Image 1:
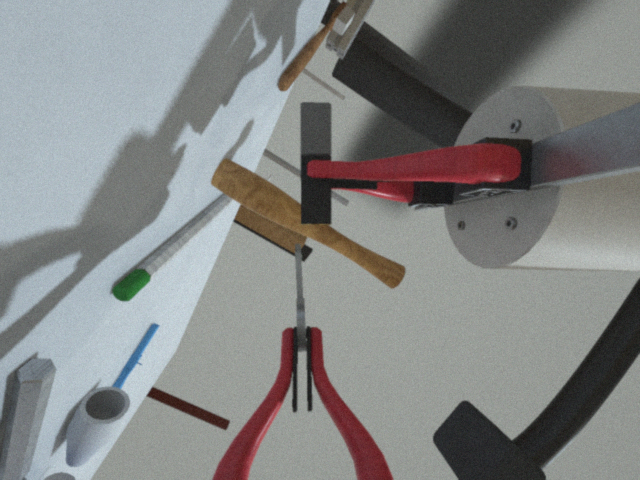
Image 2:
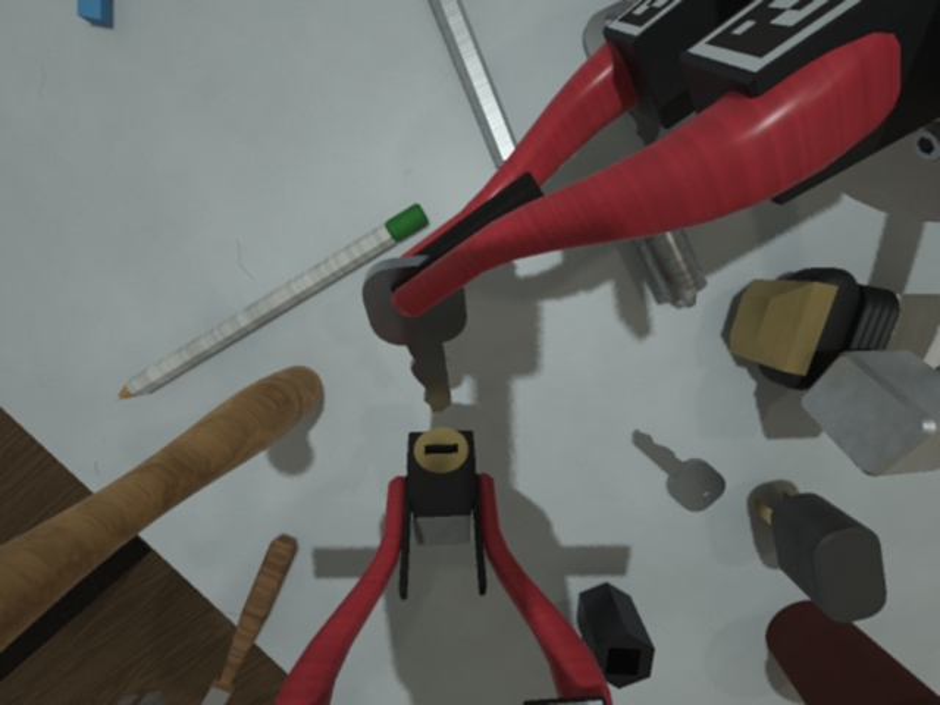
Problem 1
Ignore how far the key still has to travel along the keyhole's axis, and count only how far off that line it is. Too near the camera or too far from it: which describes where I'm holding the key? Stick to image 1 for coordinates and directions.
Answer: Too far from it.
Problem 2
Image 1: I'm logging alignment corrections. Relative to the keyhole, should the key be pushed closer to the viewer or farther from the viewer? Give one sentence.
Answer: It should be pushed closer to the viewer.
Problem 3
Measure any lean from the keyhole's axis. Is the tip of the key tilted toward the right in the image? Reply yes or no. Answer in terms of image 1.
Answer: no
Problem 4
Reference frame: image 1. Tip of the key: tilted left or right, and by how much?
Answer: Left by 2°
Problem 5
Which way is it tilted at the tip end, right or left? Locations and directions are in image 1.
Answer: left
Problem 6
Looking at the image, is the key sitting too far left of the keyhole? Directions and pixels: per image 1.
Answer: Yes
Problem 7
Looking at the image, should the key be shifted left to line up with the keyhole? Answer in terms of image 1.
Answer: No
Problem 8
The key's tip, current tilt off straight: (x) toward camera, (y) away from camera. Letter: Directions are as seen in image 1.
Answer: x
